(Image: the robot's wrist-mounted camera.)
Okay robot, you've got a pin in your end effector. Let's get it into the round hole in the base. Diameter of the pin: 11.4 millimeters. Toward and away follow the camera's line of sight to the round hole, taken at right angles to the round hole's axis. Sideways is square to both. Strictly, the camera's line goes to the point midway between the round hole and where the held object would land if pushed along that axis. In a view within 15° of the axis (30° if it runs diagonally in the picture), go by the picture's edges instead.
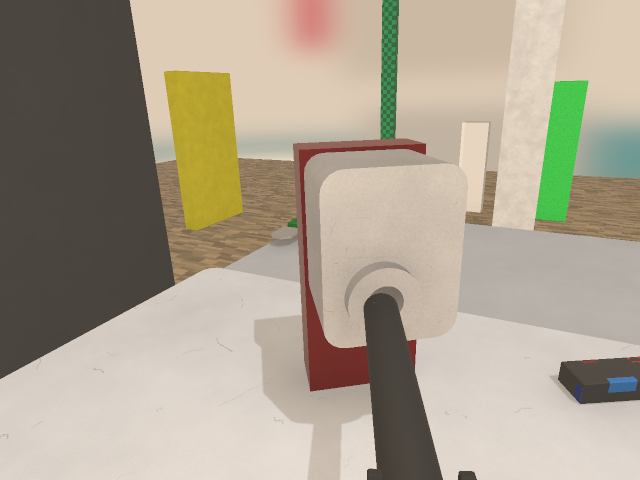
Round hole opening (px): (385, 303)
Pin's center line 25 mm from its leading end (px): (387, 351)
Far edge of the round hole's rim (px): (394, 317)
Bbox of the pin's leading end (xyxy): [363, 293, 398, 324]
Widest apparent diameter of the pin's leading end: 35 px
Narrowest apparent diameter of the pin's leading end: 31 px
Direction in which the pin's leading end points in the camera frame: [0.05, -0.30, 0.95]
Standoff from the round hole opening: 2 mm
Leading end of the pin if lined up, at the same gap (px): (387, 306)
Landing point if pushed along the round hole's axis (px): (378, 305)
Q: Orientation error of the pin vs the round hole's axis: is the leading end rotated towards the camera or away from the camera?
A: Away
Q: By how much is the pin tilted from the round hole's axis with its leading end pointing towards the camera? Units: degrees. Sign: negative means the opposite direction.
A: -7.7
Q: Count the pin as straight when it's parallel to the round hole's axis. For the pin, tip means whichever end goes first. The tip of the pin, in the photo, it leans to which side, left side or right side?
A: right
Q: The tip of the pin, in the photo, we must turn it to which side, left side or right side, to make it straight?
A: left
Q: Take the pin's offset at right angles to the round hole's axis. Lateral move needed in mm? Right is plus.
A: 2 mm
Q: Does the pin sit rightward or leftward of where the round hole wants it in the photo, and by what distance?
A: Leftward, 2 mm
